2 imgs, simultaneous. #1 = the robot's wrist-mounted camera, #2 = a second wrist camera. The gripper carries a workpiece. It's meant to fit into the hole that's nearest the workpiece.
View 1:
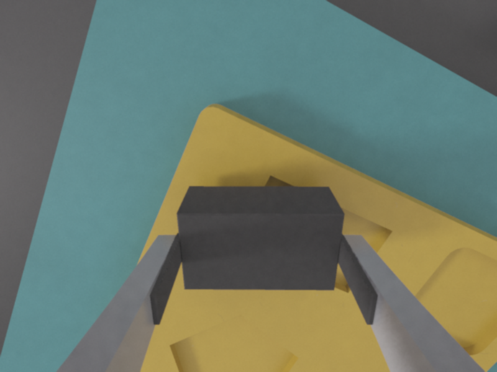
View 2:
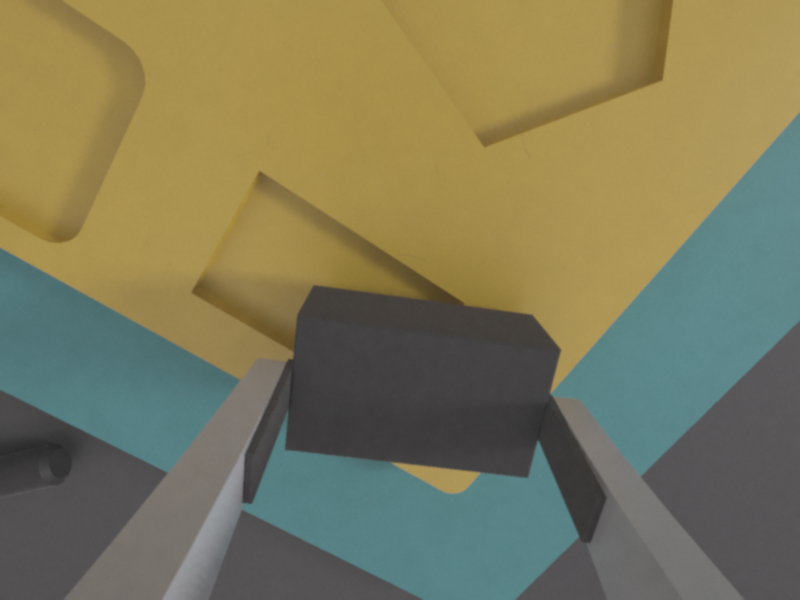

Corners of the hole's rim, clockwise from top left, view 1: (270, 175), (392, 231), (348, 293), (233, 245)

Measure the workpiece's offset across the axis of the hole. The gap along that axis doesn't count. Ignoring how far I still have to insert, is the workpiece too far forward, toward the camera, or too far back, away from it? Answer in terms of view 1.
It's too far forward.

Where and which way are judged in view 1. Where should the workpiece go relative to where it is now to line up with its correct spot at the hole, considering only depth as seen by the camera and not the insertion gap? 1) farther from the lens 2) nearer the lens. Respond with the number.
1
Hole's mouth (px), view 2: (328, 298)
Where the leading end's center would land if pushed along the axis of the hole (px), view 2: (413, 349)
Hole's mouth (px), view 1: (312, 238)
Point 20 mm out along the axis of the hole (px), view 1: (322, 266)
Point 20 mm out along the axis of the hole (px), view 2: (315, 331)
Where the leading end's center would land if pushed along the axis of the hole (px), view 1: (258, 215)

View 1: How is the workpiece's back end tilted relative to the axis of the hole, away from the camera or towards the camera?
Away

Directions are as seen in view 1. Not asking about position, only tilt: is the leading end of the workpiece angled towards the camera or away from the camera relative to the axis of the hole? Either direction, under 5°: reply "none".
none
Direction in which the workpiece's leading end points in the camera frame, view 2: [-0.02, -0.29, 0.96]
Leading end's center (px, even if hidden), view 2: (414, 357)
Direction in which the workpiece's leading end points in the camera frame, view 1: [0.01, -0.39, 0.92]

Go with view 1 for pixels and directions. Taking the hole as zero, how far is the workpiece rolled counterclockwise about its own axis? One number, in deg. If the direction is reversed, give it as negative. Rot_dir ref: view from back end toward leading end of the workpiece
25

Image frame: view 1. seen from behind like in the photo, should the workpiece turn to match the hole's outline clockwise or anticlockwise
clockwise
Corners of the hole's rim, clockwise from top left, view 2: (259, 170), (464, 303), (386, 405), (190, 292)
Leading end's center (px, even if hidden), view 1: (258, 220)

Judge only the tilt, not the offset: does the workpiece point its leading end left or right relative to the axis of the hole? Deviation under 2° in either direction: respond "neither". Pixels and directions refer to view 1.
neither
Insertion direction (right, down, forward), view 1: [0.00, -0.34, 0.94]
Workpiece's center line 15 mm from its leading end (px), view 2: (417, 385)

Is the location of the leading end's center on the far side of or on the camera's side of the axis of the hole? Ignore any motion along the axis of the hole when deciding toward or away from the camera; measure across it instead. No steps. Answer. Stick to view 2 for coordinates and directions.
Far side

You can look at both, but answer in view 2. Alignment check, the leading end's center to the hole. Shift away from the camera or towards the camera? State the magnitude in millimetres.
10.6 mm towards
